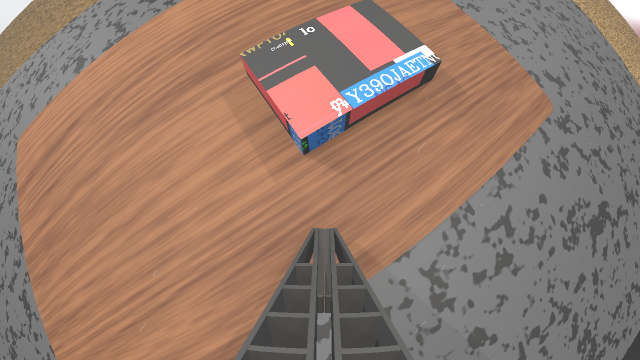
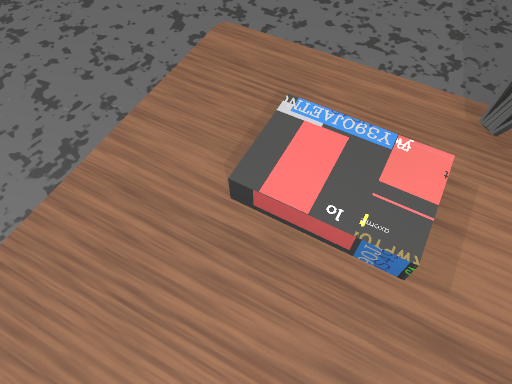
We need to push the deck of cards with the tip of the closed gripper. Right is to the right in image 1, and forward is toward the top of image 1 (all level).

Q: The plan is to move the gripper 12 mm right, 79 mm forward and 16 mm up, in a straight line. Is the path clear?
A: No

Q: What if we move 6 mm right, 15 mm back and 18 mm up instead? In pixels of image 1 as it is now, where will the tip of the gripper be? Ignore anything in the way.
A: [341, 272]

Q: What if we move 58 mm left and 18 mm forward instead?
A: [203, 196]
